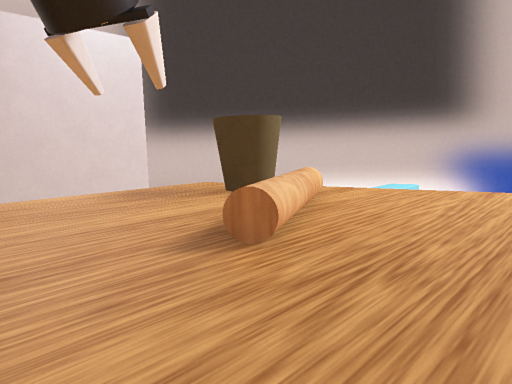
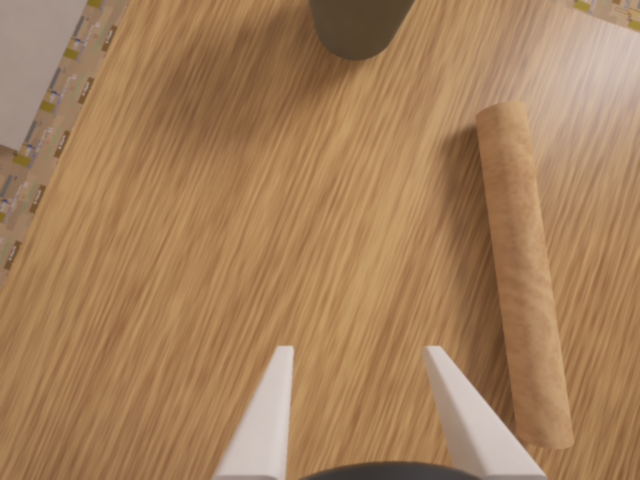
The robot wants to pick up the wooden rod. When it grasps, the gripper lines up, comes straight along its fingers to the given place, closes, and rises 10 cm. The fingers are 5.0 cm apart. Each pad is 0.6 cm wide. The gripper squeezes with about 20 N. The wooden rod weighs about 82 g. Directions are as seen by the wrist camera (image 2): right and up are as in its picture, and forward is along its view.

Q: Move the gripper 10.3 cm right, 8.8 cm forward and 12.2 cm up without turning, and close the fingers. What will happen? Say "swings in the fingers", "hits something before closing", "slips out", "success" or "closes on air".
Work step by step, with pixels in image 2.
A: Open fingertips: [463, 116] and [540, 116]
Their height above the table: 1.6 cm
Way in: clear.
The fingers overlap it by 1.8 cm from their tips.
Width at the pads: 2.8 cm
Once gripped, the pads press on it about 5° from head-on.
Weight: about 82 g
Center of mass: [521, 268]
The pads can hold that.
Answer: success

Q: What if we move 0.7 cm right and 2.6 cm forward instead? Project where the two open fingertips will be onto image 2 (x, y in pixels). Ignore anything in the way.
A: [313, 332] and [421, 332]

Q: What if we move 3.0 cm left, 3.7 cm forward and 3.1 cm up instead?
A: [239, 262] and [339, 262]

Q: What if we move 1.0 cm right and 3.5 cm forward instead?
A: [319, 327] and [421, 327]

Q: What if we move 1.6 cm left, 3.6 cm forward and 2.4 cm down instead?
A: [265, 374] and [367, 374]

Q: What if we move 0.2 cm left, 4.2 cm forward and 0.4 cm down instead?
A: [295, 330] and [392, 330]

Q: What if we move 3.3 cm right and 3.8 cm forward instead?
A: [365, 325] and [466, 325]

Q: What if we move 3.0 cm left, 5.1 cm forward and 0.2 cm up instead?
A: [244, 316] and [337, 316]

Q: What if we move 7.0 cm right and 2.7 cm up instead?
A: [474, 281] and [602, 281]
